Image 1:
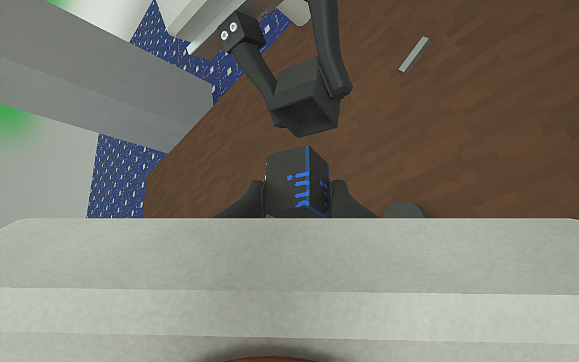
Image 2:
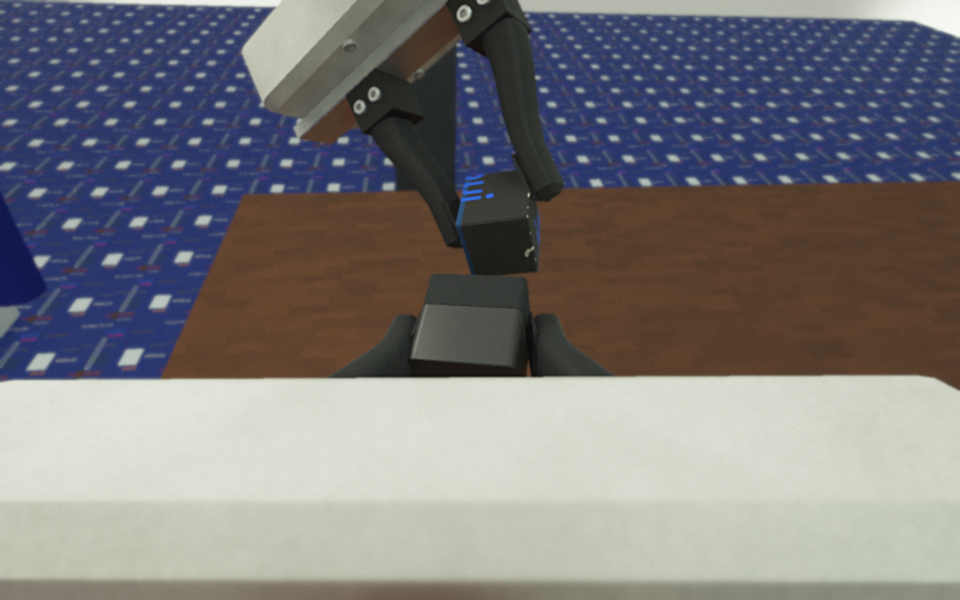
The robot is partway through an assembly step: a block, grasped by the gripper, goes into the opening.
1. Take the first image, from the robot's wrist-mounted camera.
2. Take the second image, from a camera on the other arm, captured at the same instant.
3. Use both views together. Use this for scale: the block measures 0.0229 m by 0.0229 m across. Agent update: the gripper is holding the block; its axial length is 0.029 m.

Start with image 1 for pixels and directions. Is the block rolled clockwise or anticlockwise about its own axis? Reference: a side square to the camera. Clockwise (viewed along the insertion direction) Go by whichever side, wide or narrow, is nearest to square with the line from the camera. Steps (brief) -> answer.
Across its leading end, its midline runs from (279, 163) to (318, 154)
Square to the camera, that would run from (276, 158) to (320, 159)
So it's rolled about 28° anticlockwise
Final answer: Anticlockwise

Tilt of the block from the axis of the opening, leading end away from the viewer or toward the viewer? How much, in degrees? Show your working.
If it were straight, the block would be seen about 60° from end-on
It's seen about 64° from end-on
Its back end leans 64 - 60 = 4° away from the viewer, so its leading end points toward the viewer
Final answer: 4° toward

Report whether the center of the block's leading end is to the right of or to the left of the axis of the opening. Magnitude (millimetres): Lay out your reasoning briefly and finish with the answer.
Leading end at (298, 159), opening at (304, 118)
Gap along the axis ≈ 23.4 mm
Pushed straight in, it lands at (304, 121)
Its miss has a component of 1.2 px to the right
Scale that way ≈ 1.89 px/mm
Offset = 1.2 / 1.89 = 0.6 mm
Final answer: 0.6 mm right

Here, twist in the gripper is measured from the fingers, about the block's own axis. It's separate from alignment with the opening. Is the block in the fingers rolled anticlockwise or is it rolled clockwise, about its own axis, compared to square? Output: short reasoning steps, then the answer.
Across its leading end, its midline runs from (279, 163) to (318, 154)
Square in the fingers, that would run from (276, 159) to (320, 158)
So it's rolled about 26° anticlockwise
Final answer: Anticlockwise

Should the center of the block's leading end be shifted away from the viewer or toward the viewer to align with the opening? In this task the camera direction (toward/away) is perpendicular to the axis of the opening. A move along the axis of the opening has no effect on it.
Toward

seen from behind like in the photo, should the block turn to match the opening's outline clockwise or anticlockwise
anticlockwise

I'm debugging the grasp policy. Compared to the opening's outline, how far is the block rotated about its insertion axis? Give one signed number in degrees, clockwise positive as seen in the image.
6°
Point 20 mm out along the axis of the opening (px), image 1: (298, 150)
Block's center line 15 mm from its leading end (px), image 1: (298, 187)
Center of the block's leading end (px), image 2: (498, 250)
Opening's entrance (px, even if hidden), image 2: (483, 304)
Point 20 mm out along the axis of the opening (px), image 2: (493, 253)
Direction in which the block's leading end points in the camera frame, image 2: [-0.10, 0.70, -0.71]
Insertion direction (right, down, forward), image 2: [-0.16, 0.80, -0.58]
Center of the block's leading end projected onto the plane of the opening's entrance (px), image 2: (487, 308)
